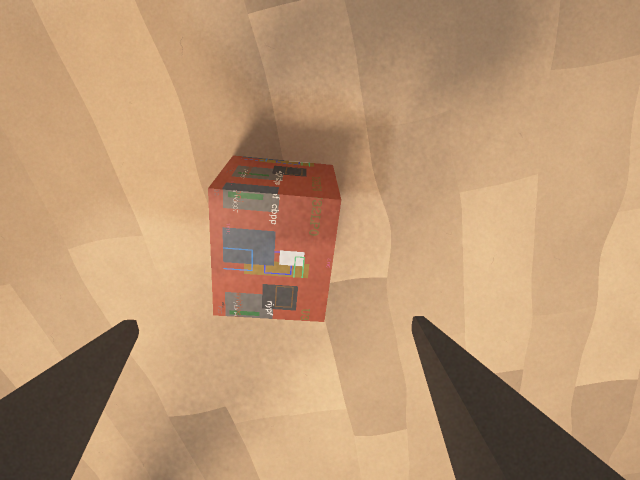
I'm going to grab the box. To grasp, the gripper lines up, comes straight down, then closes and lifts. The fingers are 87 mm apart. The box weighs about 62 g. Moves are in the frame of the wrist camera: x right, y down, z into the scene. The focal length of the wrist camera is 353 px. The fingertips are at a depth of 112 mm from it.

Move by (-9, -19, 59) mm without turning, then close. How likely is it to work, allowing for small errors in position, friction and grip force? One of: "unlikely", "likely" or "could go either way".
could go either way
